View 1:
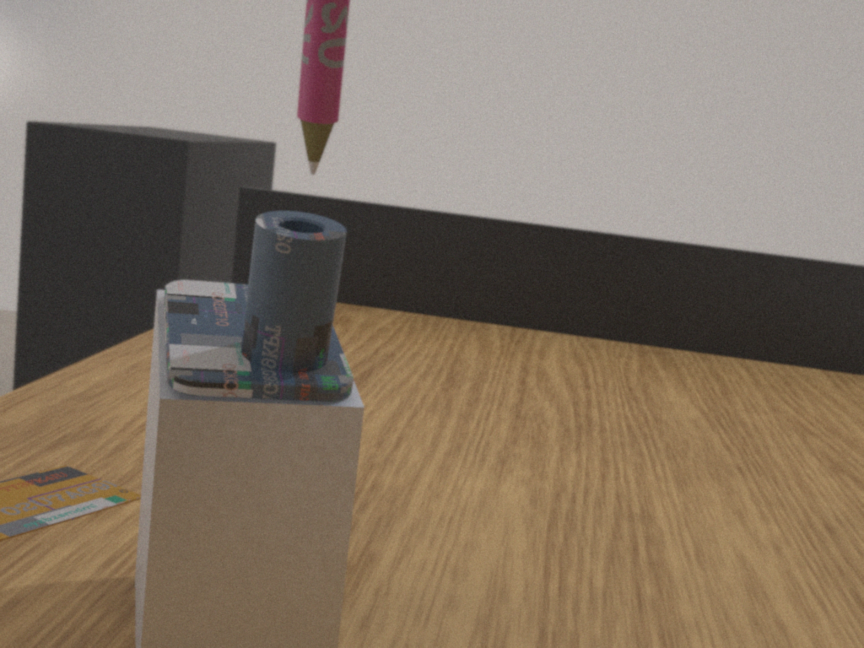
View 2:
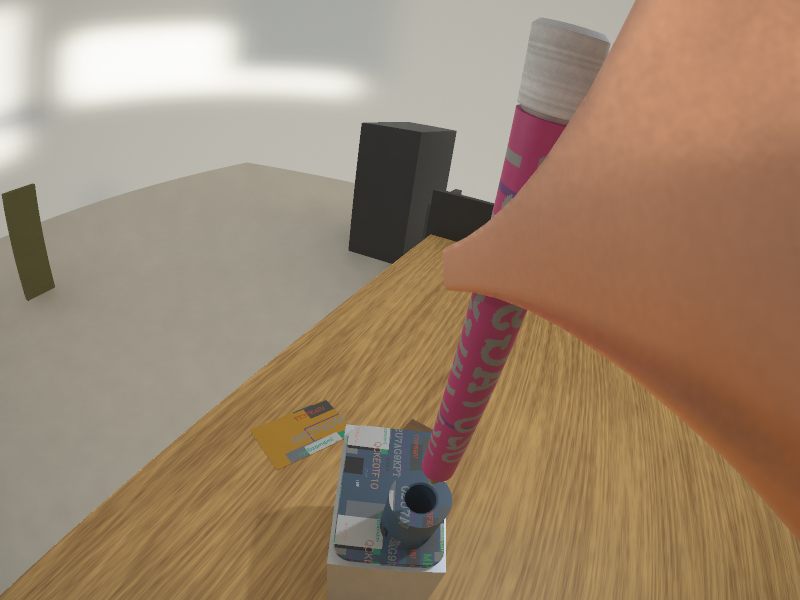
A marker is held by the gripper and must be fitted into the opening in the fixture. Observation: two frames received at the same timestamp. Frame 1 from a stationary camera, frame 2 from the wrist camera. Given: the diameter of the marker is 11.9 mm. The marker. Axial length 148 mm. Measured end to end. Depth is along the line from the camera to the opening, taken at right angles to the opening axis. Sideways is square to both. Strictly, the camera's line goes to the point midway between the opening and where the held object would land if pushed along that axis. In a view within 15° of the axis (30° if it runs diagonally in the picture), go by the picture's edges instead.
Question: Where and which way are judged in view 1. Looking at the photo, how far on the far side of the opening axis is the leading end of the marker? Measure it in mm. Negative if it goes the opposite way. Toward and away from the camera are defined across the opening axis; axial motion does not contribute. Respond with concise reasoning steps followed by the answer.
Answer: View 1: leading end at (312, 174), opening at (301, 225)
View 2: leading end at (431, 483), opening at (420, 498)
Let g be the gap along the axis, d the offset away from view 1's camera, and s the offset to the right in view 1
s ≈ 1.3 mm
In view 1 it looks 15.1 mm out along the axis: 0.96 g + 0.29 d = 15.1
In view 2 it looks 7.0 mm out along the axis: 0.39 g + 0.89 d + 0.22 s = 7.0
Solving: g = 15.5 mm, d = 0.8 mm
So: 0.8
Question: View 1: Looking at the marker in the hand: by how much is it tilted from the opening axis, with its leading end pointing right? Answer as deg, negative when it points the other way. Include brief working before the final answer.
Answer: Leading end at (312, 174)
30 mm back along its center line: (321, 71)
If it were straight, that would be at (326, 71)
The difference has a component of 4.5 px left
At about 3.59 px/mm, that's 4.5 / 3.59 = 1.3 mm
Its tail end leans asin(1.3 / 30) = 2° that way, so its leading end points right
So: 2
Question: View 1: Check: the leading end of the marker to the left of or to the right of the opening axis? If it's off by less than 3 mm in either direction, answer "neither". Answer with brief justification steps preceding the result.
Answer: Leading end at (312, 174), opening at (301, 225)
Gap along the axis ≈ 15.6 mm
Pushed straight in, it lands at (306, 225)
Its miss has a component of 4.5 px right
Scale that way ≈ 3.4 px/mm
Offset = 4.5 / 3.4 = 1.3 mm
So: neither
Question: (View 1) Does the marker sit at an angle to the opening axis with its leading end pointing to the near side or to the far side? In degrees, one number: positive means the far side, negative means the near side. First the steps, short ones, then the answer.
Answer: If it were straight, the marker would be seen about 76° from end-on
It's seen about 74° from end-on
Its tail end leans 76 - 74 = 2° to the near side, so its leading end points to the far side
So: 2
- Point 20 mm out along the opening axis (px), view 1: (310, 159)
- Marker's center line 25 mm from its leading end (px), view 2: (442, 456)
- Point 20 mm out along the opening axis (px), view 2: (430, 480)
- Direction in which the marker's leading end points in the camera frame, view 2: [-0.09, 0.75, 0.66]
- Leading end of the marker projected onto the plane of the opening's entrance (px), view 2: (424, 497)
